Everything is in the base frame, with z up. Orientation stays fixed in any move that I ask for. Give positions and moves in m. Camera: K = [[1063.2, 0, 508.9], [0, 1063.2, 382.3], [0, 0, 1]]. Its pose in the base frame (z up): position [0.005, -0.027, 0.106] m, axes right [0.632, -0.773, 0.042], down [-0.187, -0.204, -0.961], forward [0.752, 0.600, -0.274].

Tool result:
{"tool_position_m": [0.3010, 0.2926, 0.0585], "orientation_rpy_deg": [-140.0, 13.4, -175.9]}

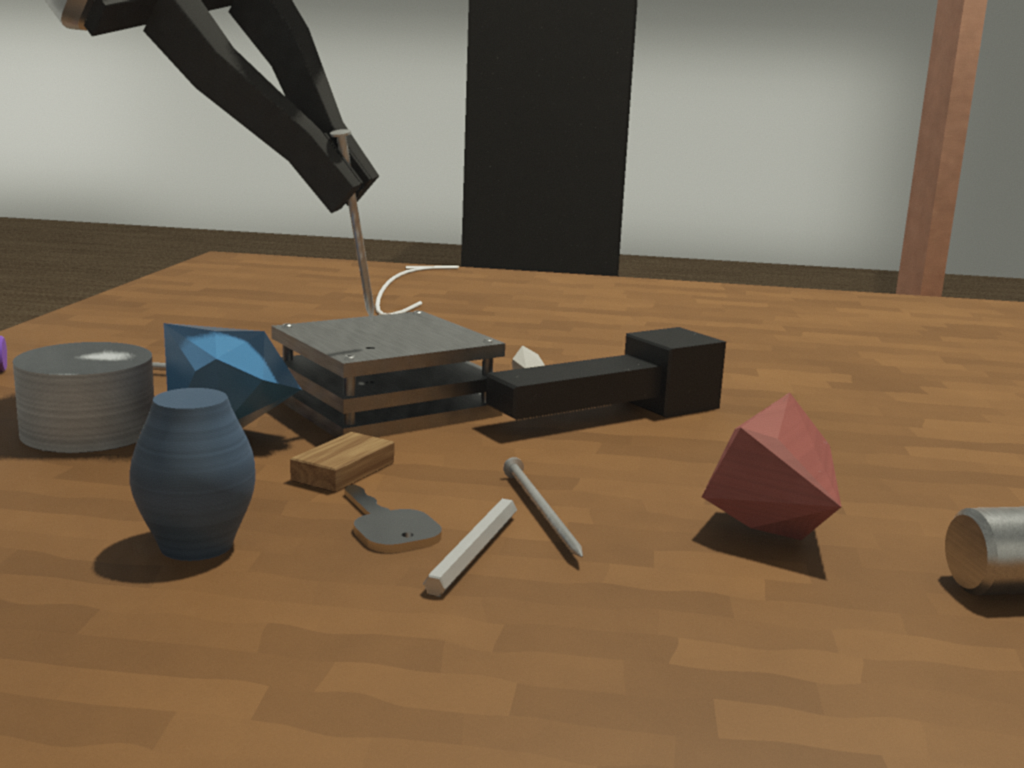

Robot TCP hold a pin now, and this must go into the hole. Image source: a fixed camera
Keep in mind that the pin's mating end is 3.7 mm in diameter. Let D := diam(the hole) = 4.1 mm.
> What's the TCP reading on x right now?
0.3010
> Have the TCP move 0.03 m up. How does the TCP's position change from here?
[0.0000, 0.0000, 0.0300]
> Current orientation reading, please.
[-140.0, 13.4, -175.9]
